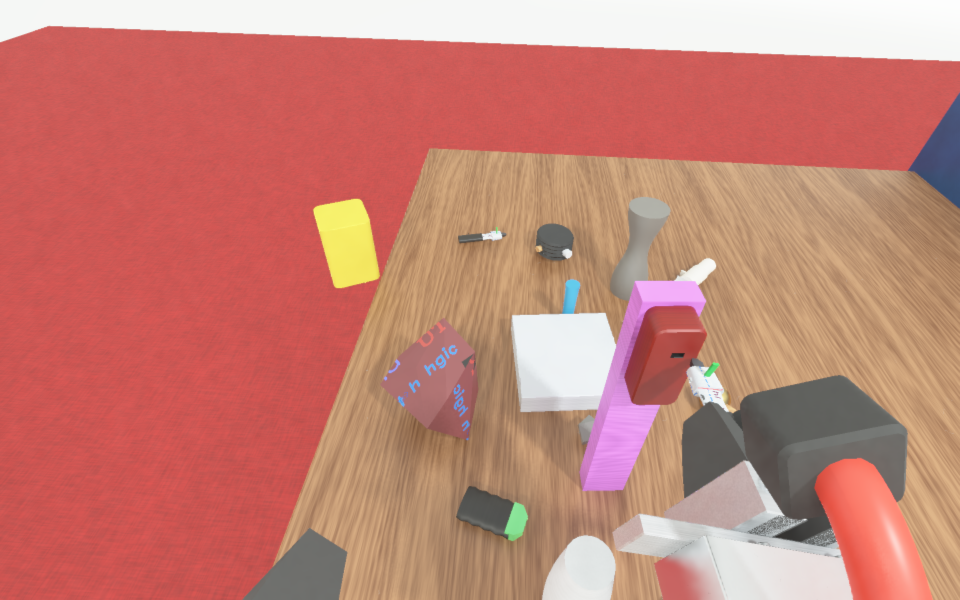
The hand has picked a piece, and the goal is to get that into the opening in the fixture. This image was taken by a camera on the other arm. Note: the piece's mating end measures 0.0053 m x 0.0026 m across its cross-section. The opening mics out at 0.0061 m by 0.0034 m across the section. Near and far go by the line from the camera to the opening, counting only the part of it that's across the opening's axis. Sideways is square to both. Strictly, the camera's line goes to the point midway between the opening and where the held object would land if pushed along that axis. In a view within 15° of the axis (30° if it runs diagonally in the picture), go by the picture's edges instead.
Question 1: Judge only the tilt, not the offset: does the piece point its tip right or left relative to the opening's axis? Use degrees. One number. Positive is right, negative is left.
0
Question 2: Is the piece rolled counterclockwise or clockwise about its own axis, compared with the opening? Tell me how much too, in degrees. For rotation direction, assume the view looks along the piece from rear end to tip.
Unclear from this view: probably between 26 degrees clockwise and 8 degrees counterclockwise. A closer look or another angle would help.
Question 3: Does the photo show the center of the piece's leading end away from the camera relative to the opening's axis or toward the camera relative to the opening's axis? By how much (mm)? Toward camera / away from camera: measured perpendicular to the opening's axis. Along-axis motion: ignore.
Away, 5 mm
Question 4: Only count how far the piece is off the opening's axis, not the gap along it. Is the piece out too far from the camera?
Yes
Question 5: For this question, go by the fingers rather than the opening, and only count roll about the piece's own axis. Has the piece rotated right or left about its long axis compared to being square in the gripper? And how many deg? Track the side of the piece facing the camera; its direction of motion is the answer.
Hard to tell from this view: somewhere between 23 degrees left and 11 degrees right. I'd look again from closer, or from another side.
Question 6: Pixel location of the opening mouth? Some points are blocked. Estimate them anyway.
(677, 355)
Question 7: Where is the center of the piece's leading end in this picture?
(694, 359)
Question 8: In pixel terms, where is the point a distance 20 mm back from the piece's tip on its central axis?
(709, 394)
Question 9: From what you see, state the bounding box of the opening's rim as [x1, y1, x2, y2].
[670, 353, 685, 357]
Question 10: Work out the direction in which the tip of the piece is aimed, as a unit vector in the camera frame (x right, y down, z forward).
[-0.03, -0.68, 0.73]
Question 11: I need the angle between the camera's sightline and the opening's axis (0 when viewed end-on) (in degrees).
53 degrees
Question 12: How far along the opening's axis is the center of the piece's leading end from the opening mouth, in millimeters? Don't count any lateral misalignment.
1 mm
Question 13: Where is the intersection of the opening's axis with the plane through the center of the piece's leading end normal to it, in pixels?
(678, 357)
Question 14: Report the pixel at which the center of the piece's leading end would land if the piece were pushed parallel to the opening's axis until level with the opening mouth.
(693, 356)
